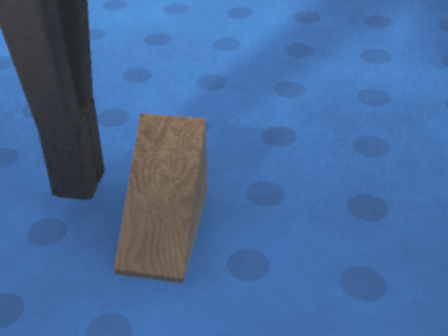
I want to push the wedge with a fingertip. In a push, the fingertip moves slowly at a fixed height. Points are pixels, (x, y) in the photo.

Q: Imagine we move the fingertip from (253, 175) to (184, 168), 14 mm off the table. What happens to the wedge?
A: It slides, and turns counterclockwise by about 25° (seen from above).

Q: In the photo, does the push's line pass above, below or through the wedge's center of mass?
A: Above it

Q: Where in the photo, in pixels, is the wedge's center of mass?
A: (166, 193)

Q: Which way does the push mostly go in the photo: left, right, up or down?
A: left
